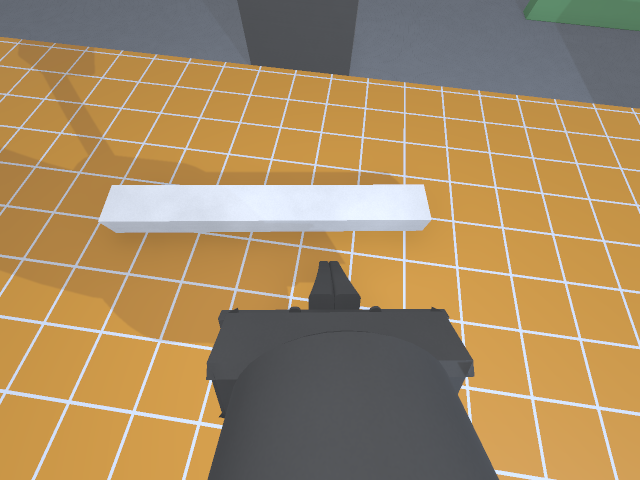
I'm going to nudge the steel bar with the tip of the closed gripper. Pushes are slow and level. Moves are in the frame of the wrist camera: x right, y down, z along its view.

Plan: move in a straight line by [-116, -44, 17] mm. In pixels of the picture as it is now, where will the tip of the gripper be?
[157, 197]

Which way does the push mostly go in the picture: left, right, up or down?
left

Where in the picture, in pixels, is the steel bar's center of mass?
[271, 208]

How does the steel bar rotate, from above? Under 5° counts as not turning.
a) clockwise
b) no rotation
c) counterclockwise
a

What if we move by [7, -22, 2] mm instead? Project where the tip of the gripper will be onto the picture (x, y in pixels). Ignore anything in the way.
[338, 228]

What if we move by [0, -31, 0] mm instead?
[328, 213]

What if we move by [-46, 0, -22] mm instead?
[242, 268]

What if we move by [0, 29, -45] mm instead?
[331, 340]
